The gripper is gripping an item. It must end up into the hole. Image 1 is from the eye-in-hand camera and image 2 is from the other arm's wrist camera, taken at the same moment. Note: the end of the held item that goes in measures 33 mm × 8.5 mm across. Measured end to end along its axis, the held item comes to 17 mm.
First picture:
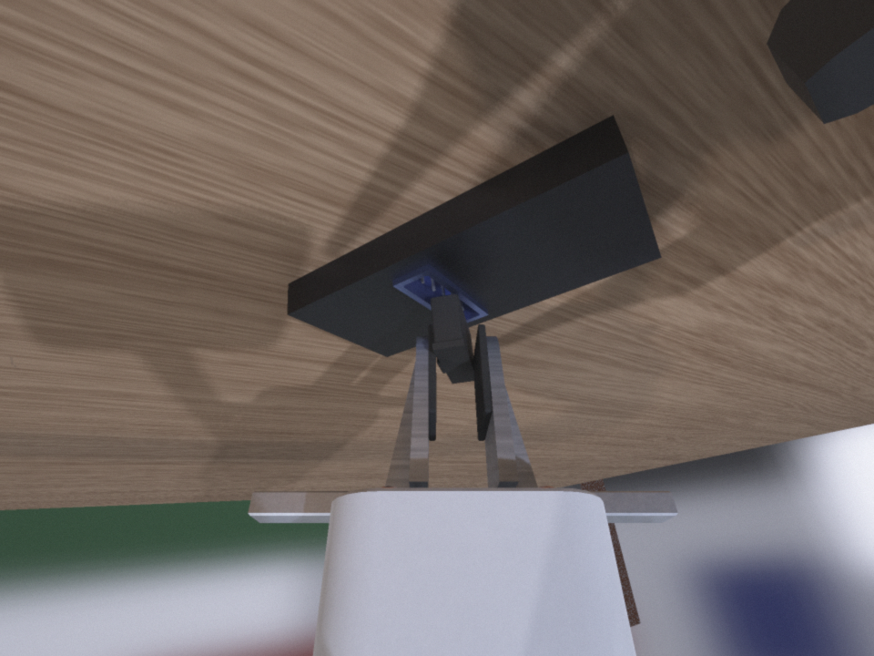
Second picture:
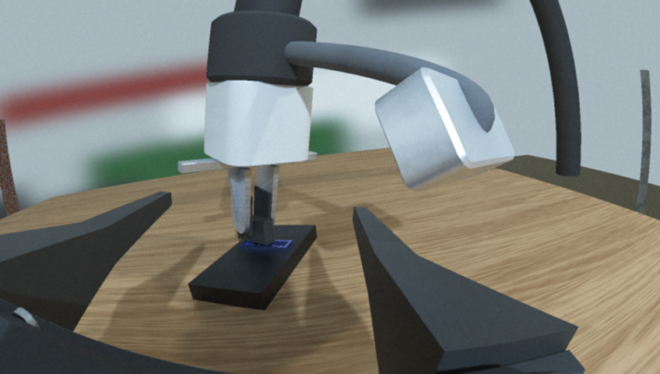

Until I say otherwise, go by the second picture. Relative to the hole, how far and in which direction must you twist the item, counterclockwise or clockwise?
Twist it 21° counterclockwise.
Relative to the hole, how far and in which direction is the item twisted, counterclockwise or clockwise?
It's twisted 21° clockwise.
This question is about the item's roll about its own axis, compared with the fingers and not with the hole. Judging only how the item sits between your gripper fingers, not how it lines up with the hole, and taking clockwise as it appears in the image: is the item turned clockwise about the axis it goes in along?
No
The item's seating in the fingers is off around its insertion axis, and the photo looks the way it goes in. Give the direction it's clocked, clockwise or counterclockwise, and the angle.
counterclockwise, 12°
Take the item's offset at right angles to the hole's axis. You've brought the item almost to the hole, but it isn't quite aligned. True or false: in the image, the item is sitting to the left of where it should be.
True
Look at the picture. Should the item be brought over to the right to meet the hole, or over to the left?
right
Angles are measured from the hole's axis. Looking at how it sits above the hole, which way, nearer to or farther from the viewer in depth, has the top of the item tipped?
Away from the viewer
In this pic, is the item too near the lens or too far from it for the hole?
Too far
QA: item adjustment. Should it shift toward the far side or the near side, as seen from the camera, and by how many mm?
Near side, 7.3 mm
